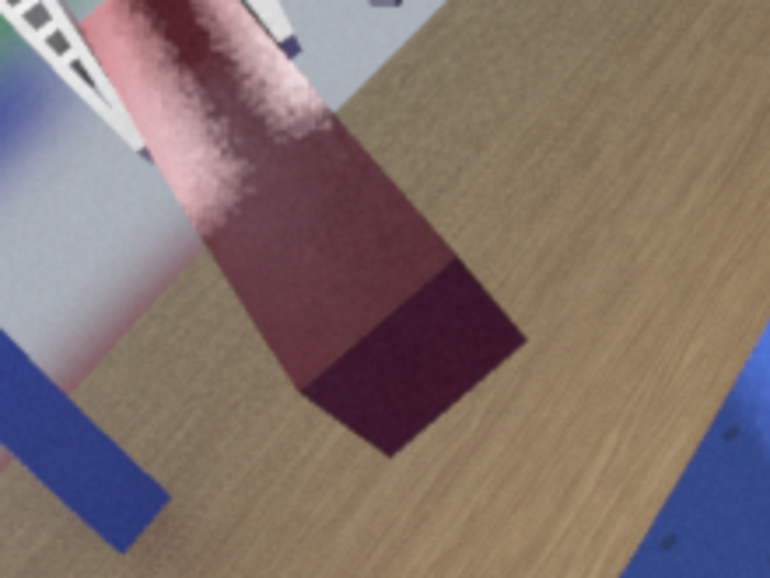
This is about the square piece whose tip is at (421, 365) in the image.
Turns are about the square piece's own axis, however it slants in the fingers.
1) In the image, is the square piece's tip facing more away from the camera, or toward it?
Toward
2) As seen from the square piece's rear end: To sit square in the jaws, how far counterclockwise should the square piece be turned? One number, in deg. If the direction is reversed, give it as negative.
+4
